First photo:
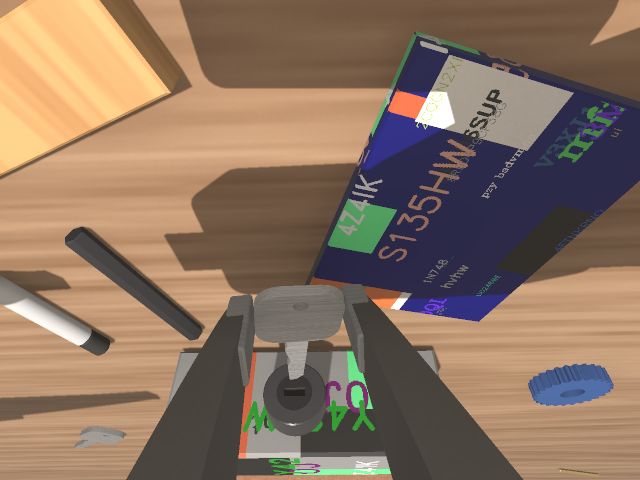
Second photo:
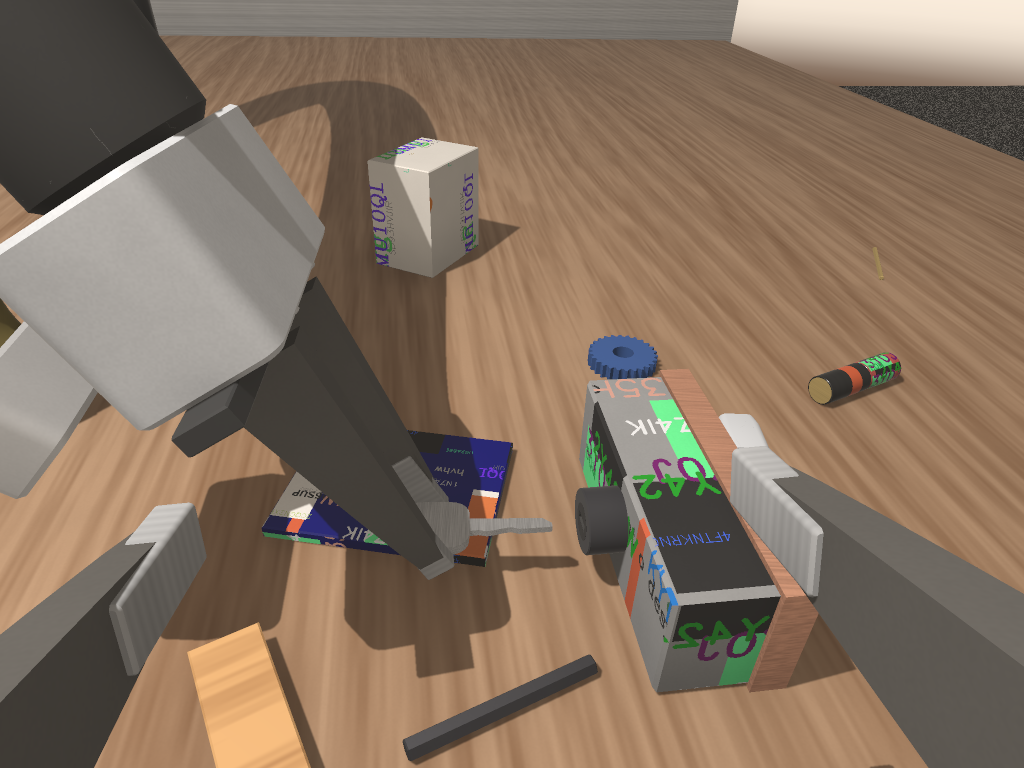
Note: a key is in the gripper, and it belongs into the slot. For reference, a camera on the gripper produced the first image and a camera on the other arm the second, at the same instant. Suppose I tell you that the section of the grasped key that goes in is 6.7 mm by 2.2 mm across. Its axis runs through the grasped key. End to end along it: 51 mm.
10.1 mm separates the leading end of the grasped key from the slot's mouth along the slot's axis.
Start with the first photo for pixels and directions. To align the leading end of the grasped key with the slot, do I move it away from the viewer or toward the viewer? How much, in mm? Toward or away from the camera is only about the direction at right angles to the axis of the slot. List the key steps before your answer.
The first photo: leading end at (292, 376), slot at (294, 391)
The second photo: leading end at (552, 527), slot at (581, 521)
Let g be the gap along the axis, d the offset away from the first photo's camera, and s the offset to the right in the first photo
s ≈ 0.2 mm
In the first photo it looks 5.0 mm out along the axis: 0.36 g + 0.93 d = 5.0
In the second photo it looks 10.1 mm out along the axis: 0.98 g + 0.12 d + 0.17 s = 10.1
Solving: g = 10.1 mm, d = 1.5 mm
So: 1.5 mm toward
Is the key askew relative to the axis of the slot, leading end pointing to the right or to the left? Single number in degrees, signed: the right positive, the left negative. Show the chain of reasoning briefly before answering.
Leading end at (292, 376)
50 mm back along its center line: (301, 292)
If it were straight, that would be at (280, 292)
The difference has a component of 20.1 px to the right
At about 4.12 px/mm, that's 20.1 / 4.12 = 4.9 mm
Its tail end leans asin(4.9 / 50) = 6° that way, so its leading end points to the left
So: -6
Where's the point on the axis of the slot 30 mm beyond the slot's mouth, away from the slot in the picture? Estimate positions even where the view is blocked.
(288, 354)
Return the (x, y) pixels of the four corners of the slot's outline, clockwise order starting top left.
(284, 387), (305, 387), (304, 395), (283, 396)
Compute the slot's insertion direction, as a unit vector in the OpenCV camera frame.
[0.01, 0.67, 0.74]
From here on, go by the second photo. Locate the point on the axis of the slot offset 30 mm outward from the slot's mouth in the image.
(492, 528)
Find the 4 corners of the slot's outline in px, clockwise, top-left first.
(579, 510), (584, 526), (583, 532), (579, 516)
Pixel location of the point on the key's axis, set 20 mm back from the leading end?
(492, 527)
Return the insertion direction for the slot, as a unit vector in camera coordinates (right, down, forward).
[0.99, -0.05, 0.12]
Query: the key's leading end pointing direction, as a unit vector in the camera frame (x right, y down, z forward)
[1.00, 0.00, 0.04]
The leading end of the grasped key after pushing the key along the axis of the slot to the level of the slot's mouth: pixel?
(581, 524)
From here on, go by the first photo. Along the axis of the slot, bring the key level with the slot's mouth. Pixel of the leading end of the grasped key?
(294, 387)
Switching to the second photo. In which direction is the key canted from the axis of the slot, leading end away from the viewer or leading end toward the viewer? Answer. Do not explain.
toward
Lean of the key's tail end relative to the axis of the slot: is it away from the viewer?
yes
